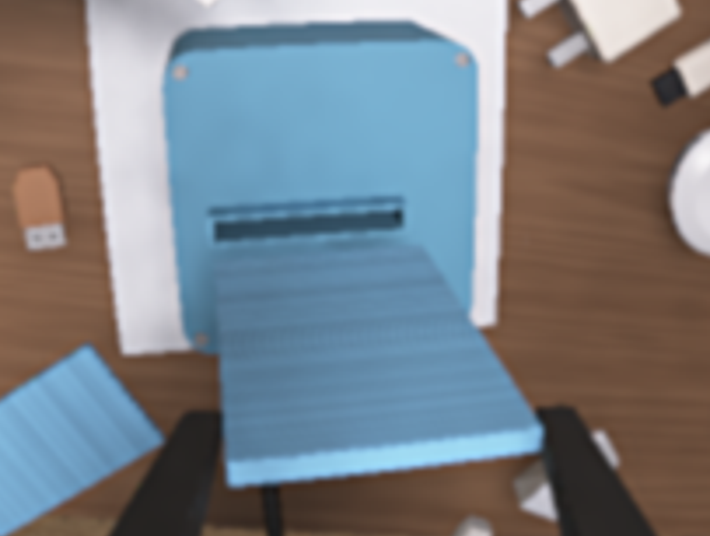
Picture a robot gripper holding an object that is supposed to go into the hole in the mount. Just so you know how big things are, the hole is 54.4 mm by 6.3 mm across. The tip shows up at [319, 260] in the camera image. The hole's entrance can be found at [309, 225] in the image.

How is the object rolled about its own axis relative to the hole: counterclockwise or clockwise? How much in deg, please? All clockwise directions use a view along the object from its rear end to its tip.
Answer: counterclockwise, 1°
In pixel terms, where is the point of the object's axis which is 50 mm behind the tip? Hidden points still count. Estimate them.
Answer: [350, 347]
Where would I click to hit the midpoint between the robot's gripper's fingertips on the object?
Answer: [379, 419]
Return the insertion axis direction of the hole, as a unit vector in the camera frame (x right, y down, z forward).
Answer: [-0.16, -0.38, 0.91]
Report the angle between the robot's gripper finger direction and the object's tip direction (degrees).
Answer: 10°
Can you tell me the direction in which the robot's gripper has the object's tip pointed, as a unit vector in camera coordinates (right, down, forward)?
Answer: [-0.16, -0.38, 0.91]
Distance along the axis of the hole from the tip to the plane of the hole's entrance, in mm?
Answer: Unclear at this size: roughly 11 to 39 mm. A closer look would help.
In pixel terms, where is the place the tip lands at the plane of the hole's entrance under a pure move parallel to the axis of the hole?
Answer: [306, 221]
